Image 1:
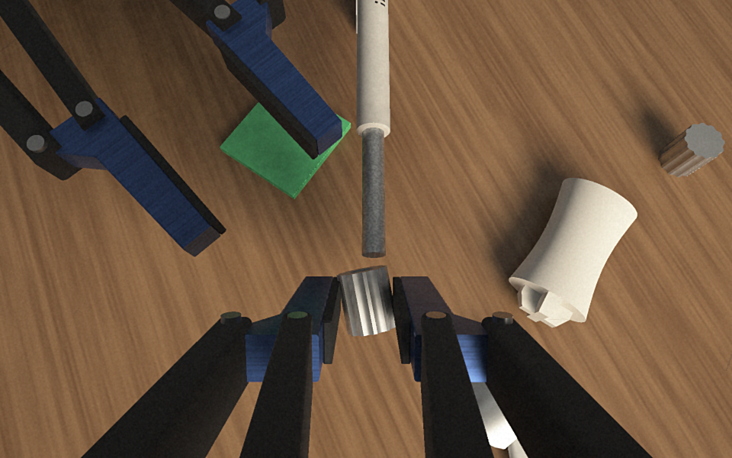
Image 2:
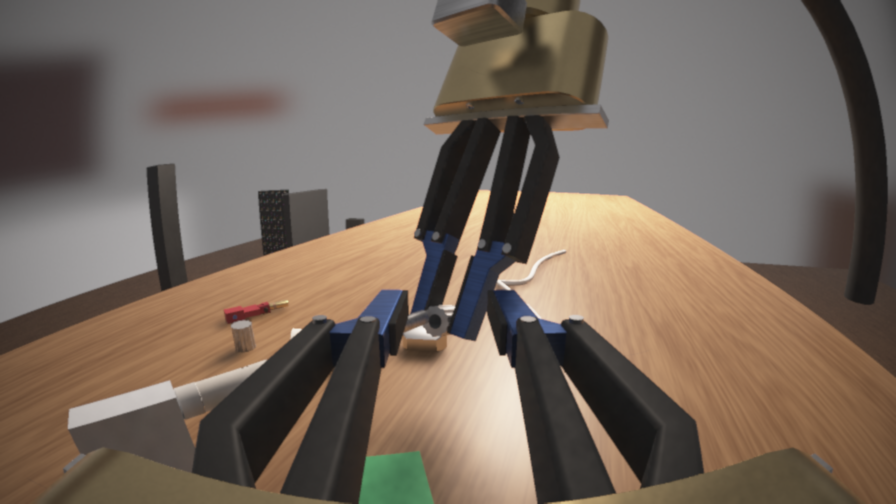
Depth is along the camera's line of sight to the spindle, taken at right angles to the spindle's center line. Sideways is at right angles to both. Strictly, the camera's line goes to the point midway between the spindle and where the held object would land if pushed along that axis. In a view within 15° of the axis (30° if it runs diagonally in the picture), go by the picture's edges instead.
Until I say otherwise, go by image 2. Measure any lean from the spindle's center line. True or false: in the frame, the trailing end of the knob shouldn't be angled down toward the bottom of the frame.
True
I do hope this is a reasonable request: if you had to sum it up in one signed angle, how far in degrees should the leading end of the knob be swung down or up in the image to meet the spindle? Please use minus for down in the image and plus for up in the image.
-9.4°
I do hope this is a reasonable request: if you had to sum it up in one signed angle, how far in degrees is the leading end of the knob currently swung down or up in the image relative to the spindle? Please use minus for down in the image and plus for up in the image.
+9.4°
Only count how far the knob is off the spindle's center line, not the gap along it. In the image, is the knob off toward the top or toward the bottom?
Bottom
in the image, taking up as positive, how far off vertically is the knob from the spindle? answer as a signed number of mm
-4 mm
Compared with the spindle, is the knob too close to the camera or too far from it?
Too close
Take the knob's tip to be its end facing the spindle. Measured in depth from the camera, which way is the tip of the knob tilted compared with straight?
Toward the camera
